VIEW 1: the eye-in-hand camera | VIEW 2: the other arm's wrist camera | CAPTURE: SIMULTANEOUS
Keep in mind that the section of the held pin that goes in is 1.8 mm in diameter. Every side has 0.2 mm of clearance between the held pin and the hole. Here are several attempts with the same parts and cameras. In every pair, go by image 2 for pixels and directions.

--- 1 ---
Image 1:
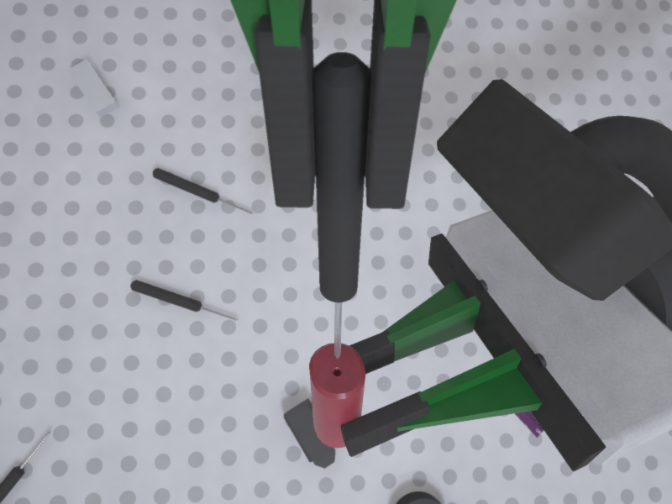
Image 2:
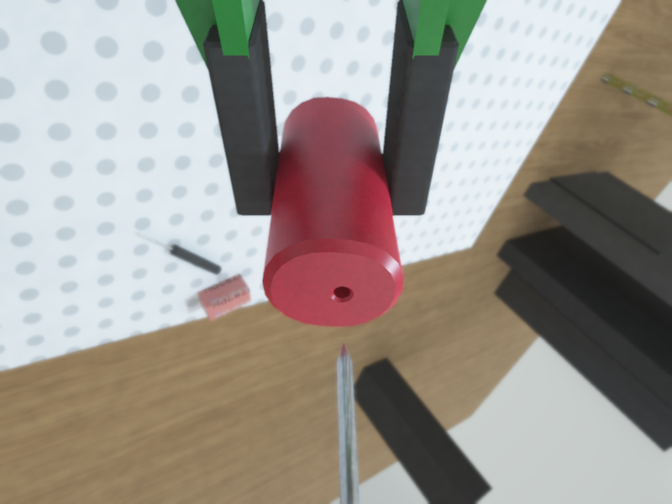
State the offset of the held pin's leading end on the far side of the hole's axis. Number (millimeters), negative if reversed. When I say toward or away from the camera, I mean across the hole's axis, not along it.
0.0
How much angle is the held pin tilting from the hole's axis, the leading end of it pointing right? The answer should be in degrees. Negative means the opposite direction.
0
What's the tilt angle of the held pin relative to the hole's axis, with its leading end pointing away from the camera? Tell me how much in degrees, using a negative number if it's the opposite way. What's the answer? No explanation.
0
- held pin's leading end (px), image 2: (343, 344)
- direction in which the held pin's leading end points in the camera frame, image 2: [-0.01, -0.67, 0.74]

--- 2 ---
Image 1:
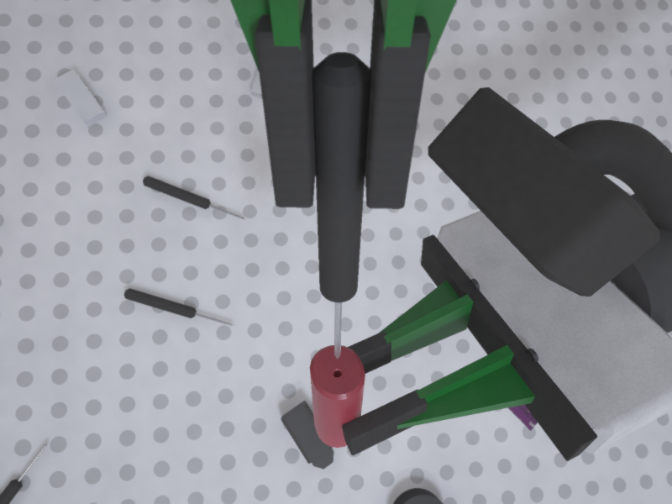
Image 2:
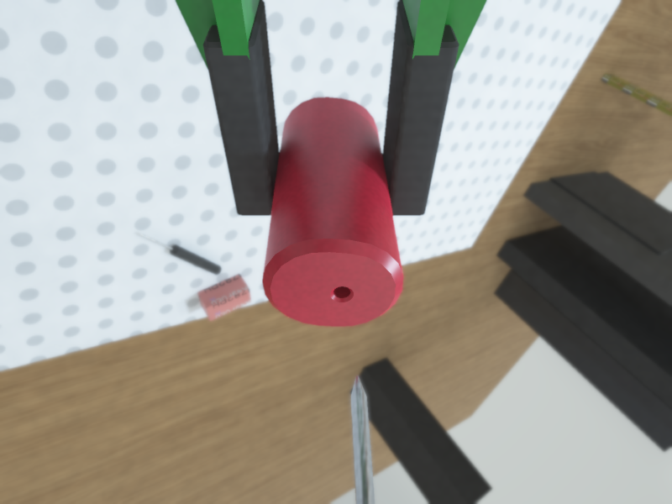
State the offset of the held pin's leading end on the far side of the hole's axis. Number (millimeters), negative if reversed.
+0.8
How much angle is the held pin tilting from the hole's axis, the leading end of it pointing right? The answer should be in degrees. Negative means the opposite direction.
0
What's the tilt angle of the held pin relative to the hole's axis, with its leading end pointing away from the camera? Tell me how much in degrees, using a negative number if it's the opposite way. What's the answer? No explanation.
0
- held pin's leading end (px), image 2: (357, 375)
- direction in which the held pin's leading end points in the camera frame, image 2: [-0.01, -0.67, 0.74]

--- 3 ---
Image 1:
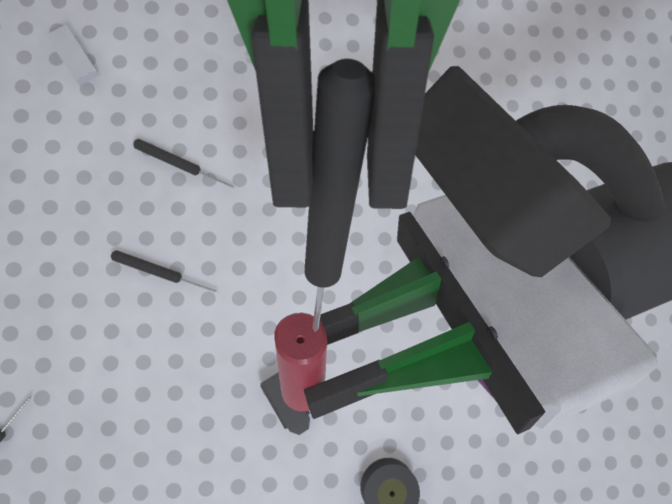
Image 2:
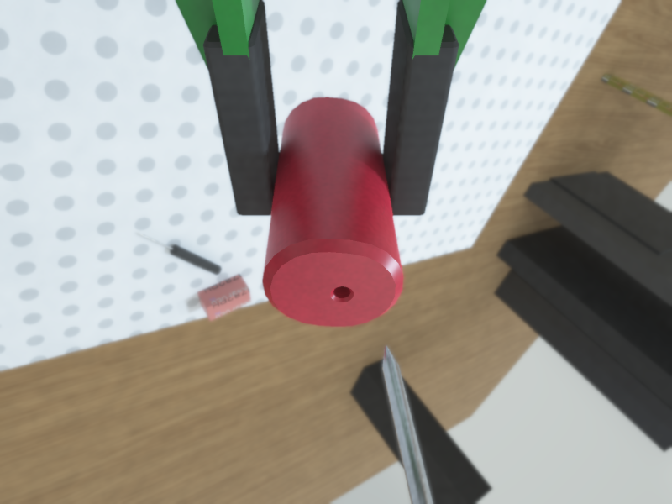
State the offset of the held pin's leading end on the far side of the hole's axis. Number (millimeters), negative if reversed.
-2.8
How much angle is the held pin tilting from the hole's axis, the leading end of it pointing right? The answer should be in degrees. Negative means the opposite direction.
-5
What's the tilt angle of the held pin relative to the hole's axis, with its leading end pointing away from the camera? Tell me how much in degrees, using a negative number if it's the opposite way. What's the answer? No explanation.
+1
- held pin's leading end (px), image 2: (386, 346)
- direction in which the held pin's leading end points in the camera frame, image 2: [-0.10, -0.66, 0.75]

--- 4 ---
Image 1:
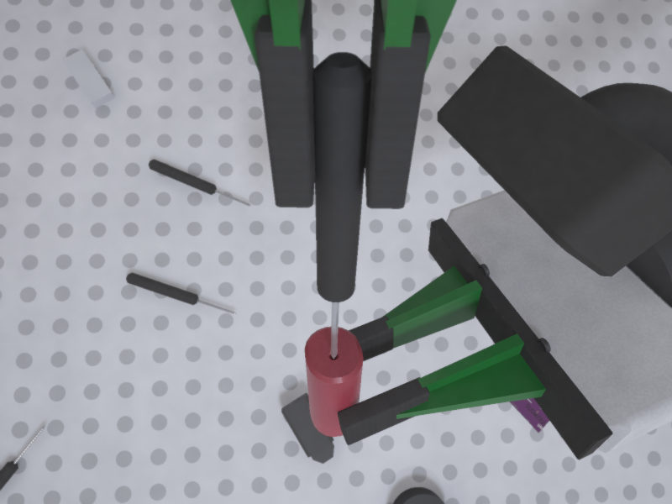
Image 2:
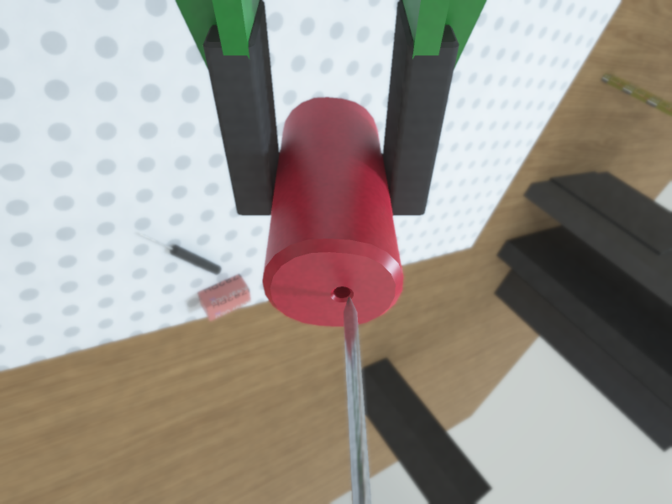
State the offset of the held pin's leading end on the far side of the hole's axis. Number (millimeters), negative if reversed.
+0.5
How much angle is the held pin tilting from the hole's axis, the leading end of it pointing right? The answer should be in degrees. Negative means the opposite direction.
0
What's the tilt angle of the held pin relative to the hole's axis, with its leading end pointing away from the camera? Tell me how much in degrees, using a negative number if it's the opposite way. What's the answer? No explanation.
+1
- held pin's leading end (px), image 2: (349, 297)
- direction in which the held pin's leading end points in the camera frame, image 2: [-0.02, -0.66, 0.75]

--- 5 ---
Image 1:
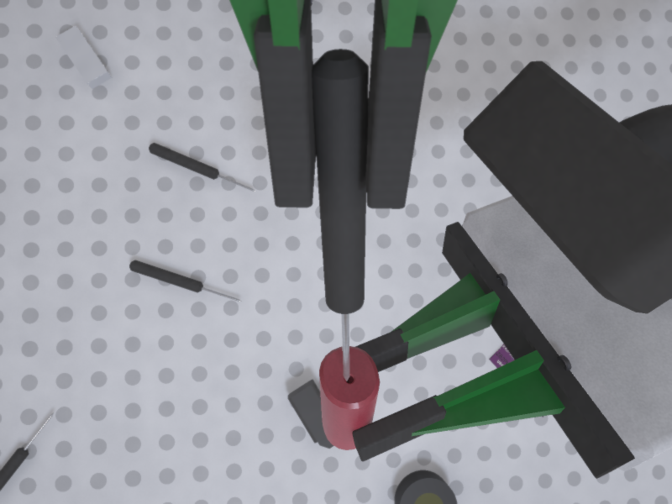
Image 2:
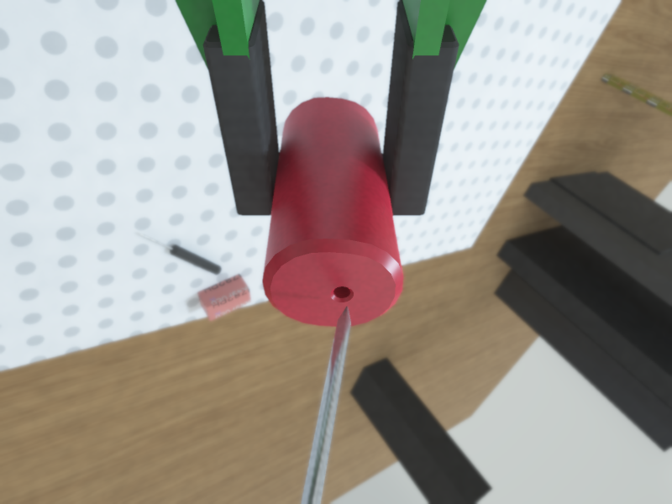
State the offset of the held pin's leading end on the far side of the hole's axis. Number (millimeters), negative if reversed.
+1.2
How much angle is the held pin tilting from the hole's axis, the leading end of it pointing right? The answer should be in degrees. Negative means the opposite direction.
+10
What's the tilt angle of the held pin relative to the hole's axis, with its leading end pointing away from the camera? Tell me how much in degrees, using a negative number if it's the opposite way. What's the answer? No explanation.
+2
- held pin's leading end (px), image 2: (347, 307)
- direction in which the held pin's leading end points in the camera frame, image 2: [0.16, -0.64, 0.75]
